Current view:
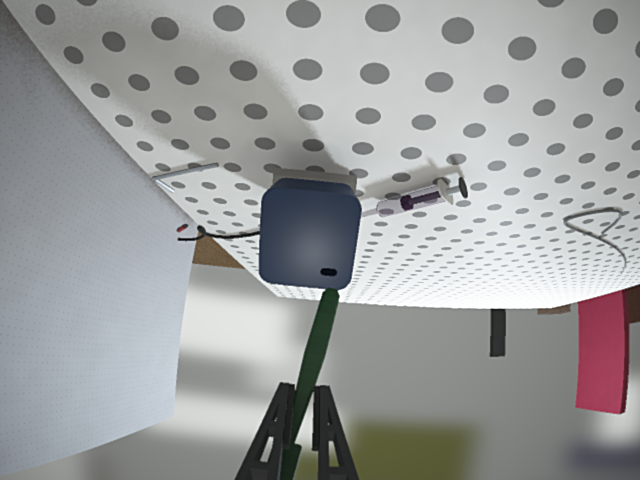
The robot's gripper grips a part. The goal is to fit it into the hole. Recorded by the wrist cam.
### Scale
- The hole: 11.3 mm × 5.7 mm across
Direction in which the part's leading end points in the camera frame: [0.21, -0.57, 0.79]
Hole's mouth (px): (328, 272)
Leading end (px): (332, 289)
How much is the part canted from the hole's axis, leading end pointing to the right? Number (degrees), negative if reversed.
+13
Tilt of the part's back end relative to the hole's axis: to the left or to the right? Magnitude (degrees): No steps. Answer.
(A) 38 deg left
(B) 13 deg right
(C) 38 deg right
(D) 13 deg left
D
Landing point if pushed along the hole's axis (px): (331, 269)
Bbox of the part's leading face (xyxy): [327, 287, 337, 292]
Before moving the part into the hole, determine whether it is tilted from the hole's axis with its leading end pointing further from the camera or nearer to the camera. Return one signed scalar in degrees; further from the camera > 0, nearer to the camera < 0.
-16
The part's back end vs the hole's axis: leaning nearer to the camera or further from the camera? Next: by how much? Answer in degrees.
Further, 16 deg
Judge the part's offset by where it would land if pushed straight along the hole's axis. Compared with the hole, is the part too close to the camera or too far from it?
Too close
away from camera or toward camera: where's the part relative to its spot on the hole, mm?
toward camera, 2 mm
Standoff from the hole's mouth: 29 mm
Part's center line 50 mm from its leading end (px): (311, 365)
